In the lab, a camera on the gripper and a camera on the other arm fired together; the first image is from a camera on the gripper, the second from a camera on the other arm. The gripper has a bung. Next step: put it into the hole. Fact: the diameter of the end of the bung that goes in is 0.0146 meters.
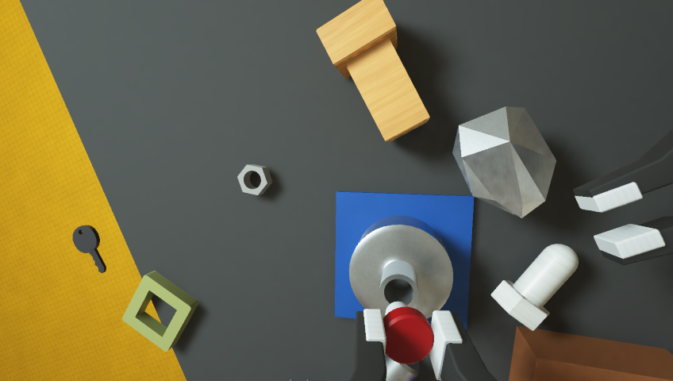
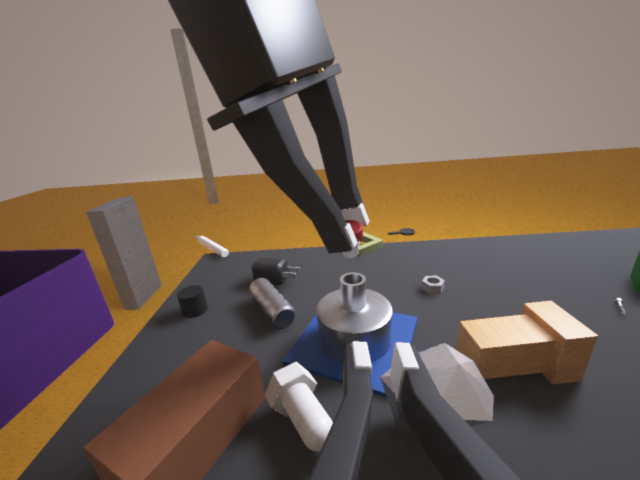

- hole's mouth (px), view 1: (398, 293)
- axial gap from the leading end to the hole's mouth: 21.5 mm
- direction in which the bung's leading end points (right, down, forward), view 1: [-0.01, -0.12, 0.99]
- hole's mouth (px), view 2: (352, 278)
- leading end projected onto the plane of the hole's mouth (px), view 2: (351, 278)
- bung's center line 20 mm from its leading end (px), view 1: (406, 336)
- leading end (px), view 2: (350, 253)
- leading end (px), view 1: (397, 313)
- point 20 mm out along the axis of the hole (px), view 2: (351, 255)
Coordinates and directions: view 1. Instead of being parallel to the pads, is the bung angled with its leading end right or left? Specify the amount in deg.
0.0 degrees
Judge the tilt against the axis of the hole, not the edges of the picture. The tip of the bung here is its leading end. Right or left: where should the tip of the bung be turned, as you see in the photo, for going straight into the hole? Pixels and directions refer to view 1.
right
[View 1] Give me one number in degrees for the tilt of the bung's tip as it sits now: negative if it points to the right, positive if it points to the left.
+11.4°
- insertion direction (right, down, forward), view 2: [0.07, 0.92, 0.39]
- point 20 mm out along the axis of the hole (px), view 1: (397, 310)
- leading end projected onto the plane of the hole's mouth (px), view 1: (398, 294)
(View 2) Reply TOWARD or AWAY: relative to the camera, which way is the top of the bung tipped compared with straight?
TOWARD
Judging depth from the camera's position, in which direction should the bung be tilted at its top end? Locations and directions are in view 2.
Away from the camera's position
